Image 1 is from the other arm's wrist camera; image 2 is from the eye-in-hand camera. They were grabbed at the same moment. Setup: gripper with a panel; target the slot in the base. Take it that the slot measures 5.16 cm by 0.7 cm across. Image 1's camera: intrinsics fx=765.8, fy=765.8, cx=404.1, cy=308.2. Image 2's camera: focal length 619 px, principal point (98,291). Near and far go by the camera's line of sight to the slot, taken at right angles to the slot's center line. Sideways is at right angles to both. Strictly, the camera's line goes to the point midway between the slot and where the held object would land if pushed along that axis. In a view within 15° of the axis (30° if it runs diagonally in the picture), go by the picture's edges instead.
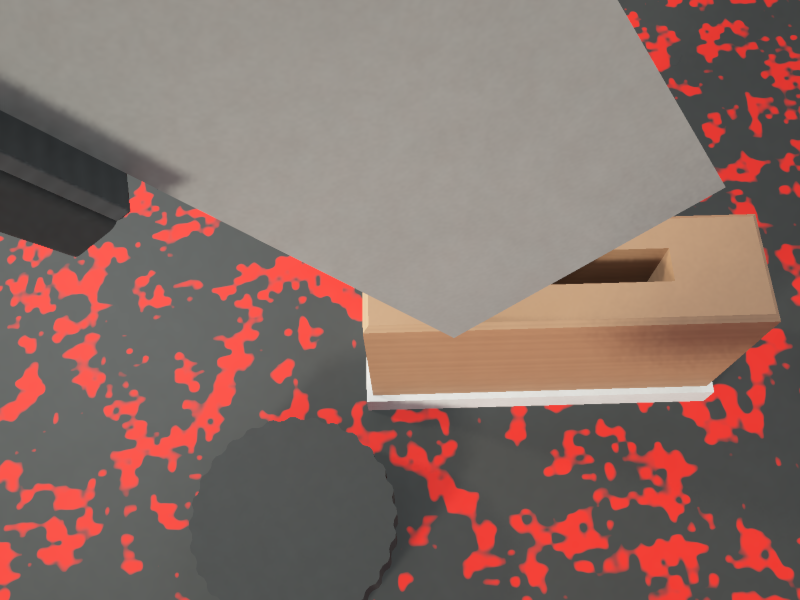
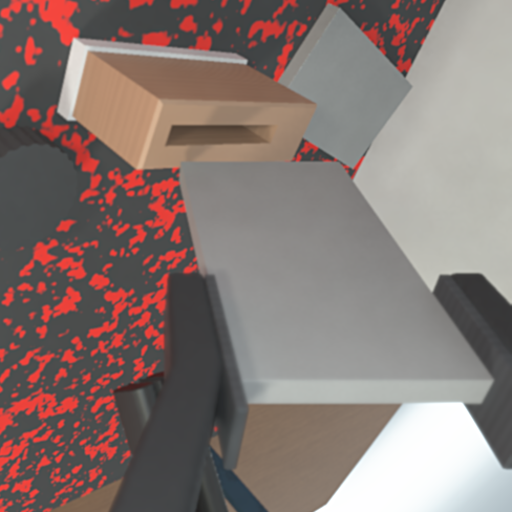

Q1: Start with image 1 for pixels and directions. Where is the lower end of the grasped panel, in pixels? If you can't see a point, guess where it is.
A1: (572,253)
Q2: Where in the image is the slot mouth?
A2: (536,268)
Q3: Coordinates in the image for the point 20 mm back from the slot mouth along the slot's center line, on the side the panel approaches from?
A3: (554,214)
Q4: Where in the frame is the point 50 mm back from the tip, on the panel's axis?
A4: (406,108)
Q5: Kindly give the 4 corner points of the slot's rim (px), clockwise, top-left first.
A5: (400,255), (669,248), (675,281), (401,288)
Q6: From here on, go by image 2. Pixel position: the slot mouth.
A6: (225,134)
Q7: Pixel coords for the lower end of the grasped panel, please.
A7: (258,170)
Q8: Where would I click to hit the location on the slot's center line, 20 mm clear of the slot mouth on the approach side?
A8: (267,163)
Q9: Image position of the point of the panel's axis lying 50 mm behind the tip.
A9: (297,256)
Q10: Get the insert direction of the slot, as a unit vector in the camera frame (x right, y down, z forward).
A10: [-0.54, -0.59, 0.59]
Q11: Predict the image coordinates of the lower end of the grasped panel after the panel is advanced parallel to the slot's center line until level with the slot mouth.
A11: (226,148)
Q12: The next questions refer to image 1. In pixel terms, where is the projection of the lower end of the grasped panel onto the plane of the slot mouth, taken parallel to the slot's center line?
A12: (556,291)
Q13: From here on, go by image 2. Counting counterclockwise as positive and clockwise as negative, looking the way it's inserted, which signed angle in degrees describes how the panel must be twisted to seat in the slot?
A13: -15°
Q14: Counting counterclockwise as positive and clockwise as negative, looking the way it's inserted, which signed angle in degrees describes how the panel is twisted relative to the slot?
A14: 15°
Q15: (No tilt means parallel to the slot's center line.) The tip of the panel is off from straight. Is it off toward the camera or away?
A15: away
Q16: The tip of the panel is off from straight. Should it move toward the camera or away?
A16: toward
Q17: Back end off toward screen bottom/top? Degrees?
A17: Toward screen bottom, 14°
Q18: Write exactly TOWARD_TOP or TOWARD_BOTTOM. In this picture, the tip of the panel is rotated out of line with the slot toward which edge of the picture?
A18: TOWARD_TOP
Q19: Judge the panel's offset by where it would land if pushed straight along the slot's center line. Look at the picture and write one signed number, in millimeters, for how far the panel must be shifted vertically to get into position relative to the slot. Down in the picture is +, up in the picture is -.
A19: -3 mm
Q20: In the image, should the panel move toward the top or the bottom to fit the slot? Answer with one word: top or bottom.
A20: top
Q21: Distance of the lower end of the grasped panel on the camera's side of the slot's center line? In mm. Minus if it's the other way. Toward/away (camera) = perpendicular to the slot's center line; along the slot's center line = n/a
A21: -5
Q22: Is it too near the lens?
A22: No
